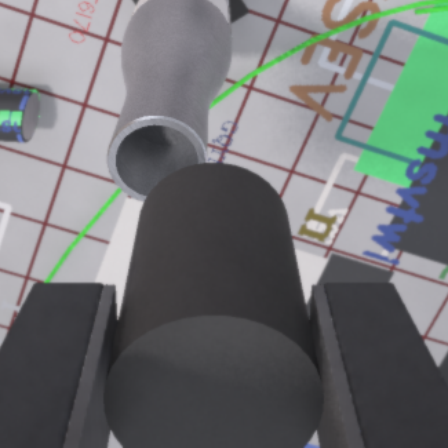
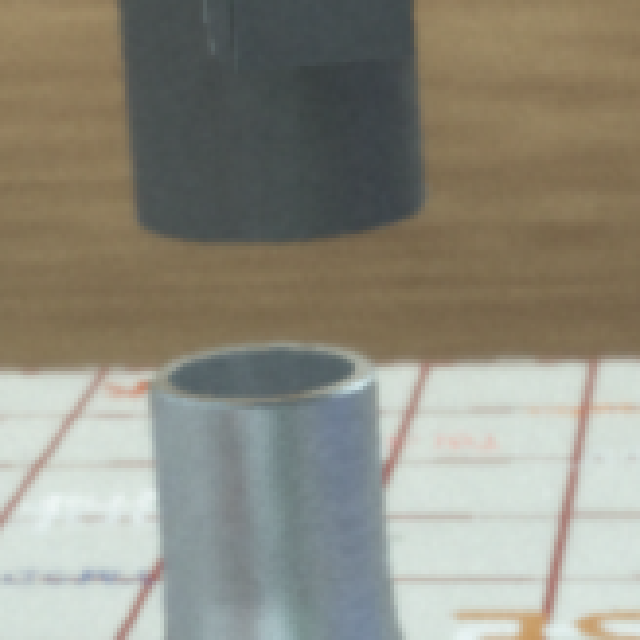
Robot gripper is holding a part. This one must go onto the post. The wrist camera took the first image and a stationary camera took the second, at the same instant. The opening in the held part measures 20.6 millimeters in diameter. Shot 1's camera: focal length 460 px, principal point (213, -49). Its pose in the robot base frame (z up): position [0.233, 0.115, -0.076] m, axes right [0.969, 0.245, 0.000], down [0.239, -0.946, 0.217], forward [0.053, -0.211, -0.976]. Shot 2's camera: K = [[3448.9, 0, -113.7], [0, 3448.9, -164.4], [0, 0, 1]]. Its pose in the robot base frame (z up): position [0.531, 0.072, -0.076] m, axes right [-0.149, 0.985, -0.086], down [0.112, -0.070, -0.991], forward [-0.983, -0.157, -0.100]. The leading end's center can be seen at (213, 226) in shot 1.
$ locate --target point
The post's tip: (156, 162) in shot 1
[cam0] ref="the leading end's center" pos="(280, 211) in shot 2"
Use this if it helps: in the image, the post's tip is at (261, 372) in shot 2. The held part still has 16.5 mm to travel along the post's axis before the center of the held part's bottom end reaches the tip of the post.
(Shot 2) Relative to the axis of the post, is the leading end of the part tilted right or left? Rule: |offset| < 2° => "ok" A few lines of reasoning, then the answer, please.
Leading end at (280, 211)
10 mm back along its center line: (271, 93)
If it were straight, that would be at (271, 93)
The difference has a component of 0.0 px left
At about 12.12 px/mm, that's 0.0 / 12.12 = 0.0 mm
Its tail end leans asin(0.0 / 10) = 0° that way
Answer: ok
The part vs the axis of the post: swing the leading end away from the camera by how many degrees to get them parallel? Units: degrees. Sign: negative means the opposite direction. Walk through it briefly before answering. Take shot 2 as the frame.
Leading end at (280, 211)
10 mm back along its center line: (271, 93)
If it were straight, that would be at (271, 93)
The difference has a component of 0.0 px toward the camera
At about 2.2 px/mm, that's 0.0 / 2.2 = 0.0 mm
Its tail end leans asin(0.0 / 10) = 0° that way
Answer: 0
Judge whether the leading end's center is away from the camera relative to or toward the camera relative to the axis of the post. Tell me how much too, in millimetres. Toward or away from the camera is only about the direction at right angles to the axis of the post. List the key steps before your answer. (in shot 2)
Shot 2: leading end at (280, 211), post at (261, 372)
Shot 1: leading end at (213, 226), post at (156, 162)
Let g be the gap along the axis, d the offset away from shot 2's camera, and s the offset to the right in shot 2
s ≈ 2.7 mm
In shot 2 it looks 13.1 mm out along the axis: 0.97 g + 0.26 d = 13.1
In shot 1 it looks 10.9 mm across the axis (right is positive): -1.0 d + 0.01 s = 10.9
Solving: g = 16.4 mm, d = -10.9 mm
Answer: Toward, 10.9 mm
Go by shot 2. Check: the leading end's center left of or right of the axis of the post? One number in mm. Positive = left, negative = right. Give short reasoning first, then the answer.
Leading end at (280, 211), post at (261, 372)
Gap along the axis ≈ 16.5 mm
Pushed straight on, it lands at (295, 404)
Its miss has a component of 31.4 px right
Scale that way ≈ 11.78 px/mm
Offset = 31.4 / 11.78 = 2.7 mm
Answer: -2.7
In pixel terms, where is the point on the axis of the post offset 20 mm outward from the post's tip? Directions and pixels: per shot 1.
(141, 248)
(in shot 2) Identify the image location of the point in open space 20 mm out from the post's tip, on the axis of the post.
(243, 146)
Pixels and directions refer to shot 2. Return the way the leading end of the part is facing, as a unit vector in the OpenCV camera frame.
[0.09, 0.99, 0.10]
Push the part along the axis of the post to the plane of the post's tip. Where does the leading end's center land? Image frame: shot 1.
(213, 159)
